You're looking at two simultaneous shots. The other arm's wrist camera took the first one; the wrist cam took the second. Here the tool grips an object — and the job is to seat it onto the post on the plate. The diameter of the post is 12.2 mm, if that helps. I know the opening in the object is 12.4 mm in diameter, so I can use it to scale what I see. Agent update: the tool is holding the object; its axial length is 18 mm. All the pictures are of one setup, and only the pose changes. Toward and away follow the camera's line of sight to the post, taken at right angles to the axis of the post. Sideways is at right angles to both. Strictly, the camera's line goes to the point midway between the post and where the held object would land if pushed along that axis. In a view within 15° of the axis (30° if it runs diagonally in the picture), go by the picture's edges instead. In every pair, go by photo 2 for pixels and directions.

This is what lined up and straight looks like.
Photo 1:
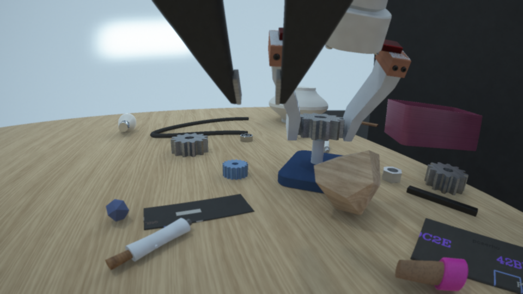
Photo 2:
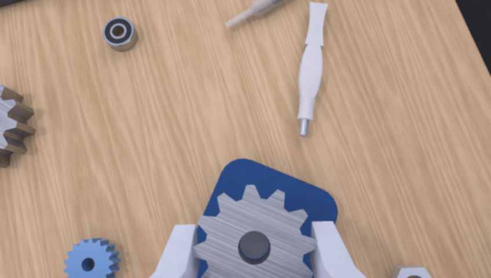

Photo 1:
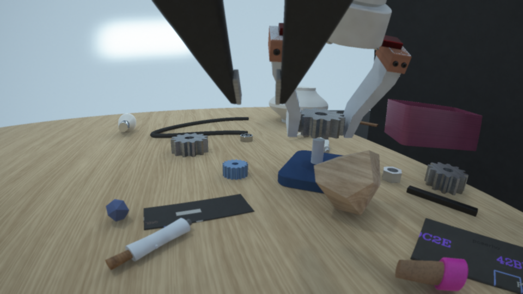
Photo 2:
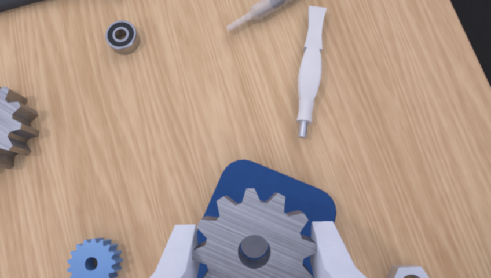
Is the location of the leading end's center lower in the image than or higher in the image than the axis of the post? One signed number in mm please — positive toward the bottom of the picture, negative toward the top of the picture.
0
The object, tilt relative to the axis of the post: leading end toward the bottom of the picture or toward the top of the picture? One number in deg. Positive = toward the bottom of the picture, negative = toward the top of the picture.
-5.4

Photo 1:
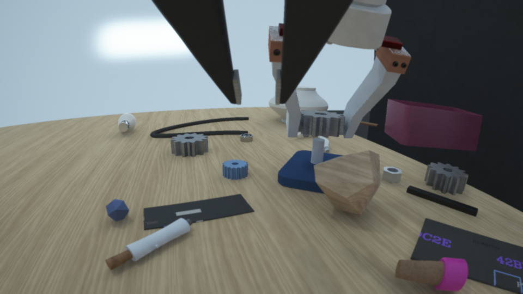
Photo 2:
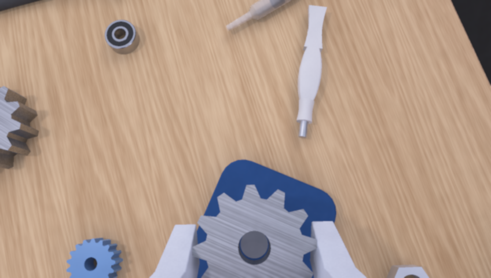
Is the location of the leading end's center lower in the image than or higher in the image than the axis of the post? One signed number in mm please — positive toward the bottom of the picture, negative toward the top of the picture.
0
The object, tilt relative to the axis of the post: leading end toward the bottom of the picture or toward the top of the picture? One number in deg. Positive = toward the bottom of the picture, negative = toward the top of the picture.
0.0

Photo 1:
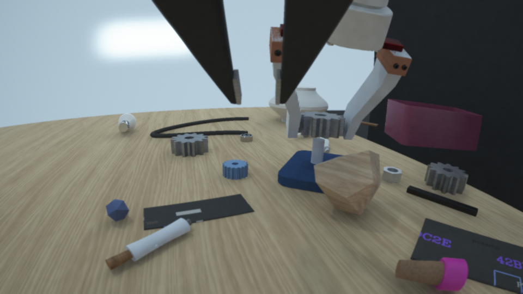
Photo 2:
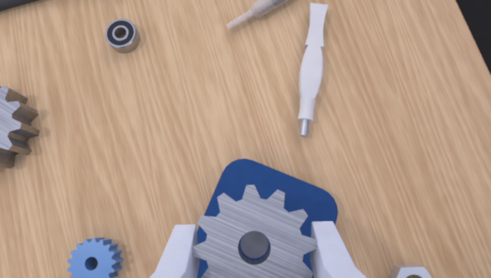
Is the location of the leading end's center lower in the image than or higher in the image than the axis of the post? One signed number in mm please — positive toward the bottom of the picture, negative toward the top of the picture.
0
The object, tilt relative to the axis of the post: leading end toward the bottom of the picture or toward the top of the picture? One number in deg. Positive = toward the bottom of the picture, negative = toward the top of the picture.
0.2

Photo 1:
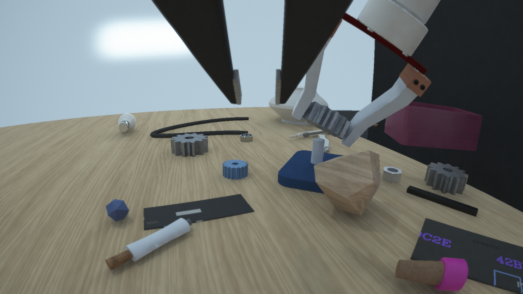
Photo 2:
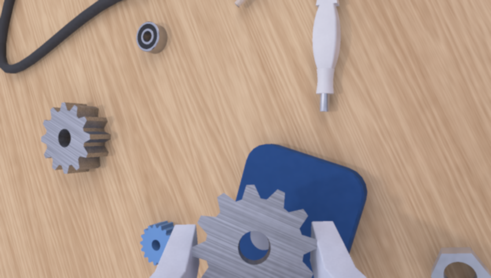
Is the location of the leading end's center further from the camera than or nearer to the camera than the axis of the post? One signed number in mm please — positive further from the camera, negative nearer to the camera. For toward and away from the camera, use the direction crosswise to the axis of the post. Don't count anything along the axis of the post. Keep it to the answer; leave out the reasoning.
-1
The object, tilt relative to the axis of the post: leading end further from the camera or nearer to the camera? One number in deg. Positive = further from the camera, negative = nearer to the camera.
28.2

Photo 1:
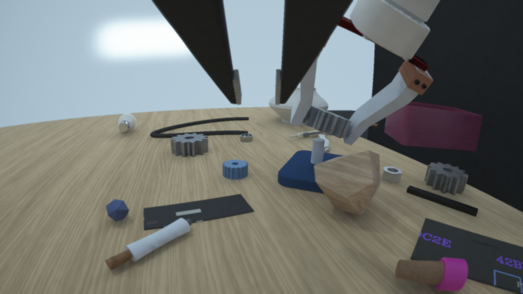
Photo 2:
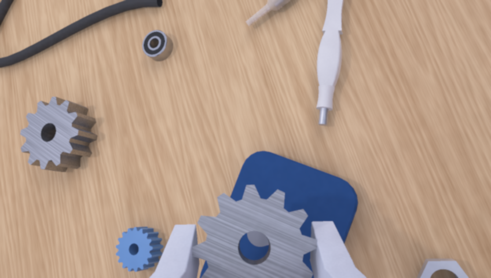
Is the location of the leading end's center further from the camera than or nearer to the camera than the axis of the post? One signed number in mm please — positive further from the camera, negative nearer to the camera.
0
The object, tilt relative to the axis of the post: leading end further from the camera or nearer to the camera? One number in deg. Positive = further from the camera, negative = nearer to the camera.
17.3
